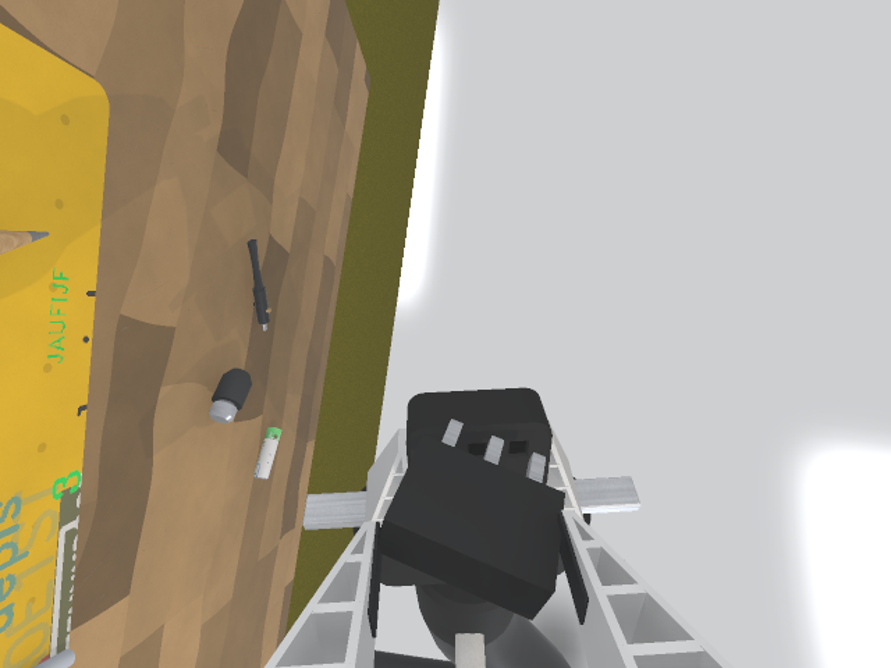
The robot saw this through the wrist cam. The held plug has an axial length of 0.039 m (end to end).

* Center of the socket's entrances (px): [476, 451]
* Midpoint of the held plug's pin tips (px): [496, 442]
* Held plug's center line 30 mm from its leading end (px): [469, 534]
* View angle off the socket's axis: 45°
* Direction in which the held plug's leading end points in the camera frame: [0.28, -0.51, 0.81]
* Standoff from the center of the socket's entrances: 4.6 mm
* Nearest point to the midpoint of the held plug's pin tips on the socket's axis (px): [478, 463]
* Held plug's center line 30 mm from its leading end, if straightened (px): [514, 537]
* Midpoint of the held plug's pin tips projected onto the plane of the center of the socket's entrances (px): [493, 430]

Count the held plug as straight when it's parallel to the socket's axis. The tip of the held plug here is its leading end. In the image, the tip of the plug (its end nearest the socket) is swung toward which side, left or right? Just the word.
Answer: right

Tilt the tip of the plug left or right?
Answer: Left

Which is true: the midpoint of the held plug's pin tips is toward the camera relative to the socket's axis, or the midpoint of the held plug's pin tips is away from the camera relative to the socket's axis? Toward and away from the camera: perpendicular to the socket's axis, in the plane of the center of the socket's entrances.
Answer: Toward

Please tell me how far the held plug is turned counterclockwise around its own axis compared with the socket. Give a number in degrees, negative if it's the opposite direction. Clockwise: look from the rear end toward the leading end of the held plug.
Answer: -16

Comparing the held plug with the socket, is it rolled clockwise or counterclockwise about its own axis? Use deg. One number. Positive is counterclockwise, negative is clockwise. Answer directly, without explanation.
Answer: -16

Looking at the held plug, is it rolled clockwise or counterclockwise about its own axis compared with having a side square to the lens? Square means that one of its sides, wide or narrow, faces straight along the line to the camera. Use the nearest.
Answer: Clockwise

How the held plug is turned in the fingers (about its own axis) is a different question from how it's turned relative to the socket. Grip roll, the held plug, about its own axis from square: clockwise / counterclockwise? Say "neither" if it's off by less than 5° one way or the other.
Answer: Clockwise
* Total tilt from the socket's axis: 19°
